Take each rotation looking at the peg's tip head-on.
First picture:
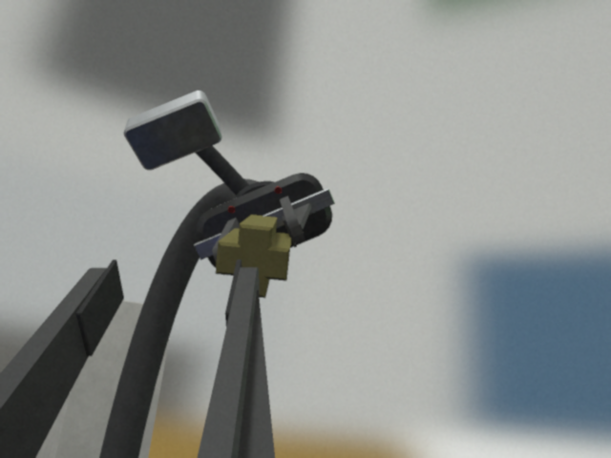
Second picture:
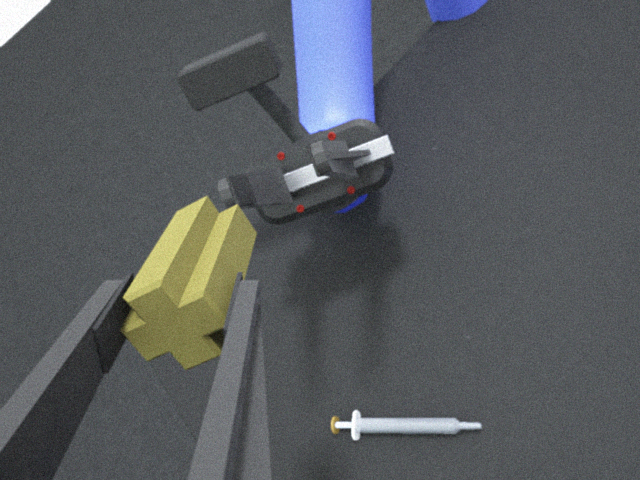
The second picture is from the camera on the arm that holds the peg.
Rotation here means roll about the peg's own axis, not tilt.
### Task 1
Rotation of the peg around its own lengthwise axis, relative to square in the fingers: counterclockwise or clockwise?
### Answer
clockwise
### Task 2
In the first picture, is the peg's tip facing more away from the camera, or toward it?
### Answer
toward
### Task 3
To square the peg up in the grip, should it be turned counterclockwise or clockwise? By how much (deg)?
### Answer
counterclockwise, 29 deg
